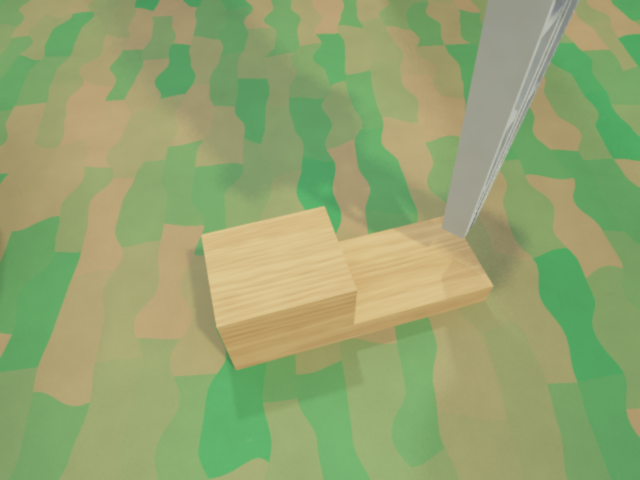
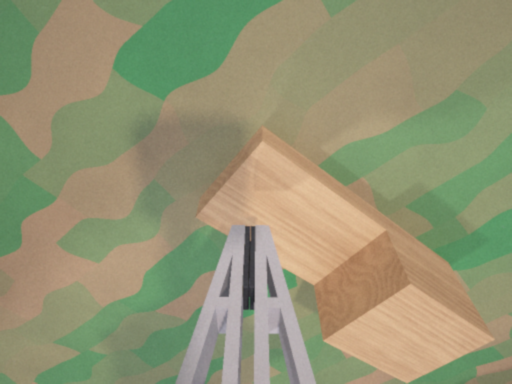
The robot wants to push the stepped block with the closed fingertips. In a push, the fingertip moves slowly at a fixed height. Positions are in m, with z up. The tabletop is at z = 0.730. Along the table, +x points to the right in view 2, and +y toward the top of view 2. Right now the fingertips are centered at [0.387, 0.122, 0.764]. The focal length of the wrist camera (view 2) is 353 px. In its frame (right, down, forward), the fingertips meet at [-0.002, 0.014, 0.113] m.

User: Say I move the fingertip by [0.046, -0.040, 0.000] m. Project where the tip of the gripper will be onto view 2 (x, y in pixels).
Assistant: [371, 315]

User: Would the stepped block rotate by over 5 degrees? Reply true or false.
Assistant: false

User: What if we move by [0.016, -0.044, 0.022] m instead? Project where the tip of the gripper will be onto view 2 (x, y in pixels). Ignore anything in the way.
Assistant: [297, 378]

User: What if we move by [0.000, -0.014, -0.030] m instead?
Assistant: [251, 214]

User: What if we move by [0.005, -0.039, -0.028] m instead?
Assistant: [263, 259]

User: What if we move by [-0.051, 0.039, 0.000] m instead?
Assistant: [51, 123]

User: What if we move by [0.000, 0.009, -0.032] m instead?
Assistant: [251, 163]

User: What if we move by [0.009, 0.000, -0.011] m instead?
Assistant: [277, 215]
